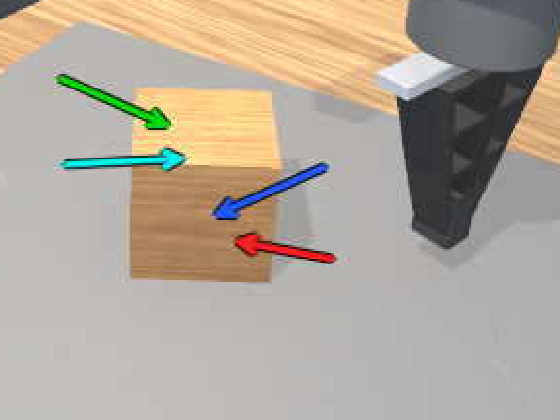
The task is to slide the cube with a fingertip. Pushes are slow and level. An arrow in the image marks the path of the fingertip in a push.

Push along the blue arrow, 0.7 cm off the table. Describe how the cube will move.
It slides, and turns counterclockwise by about 15° (seen from above).
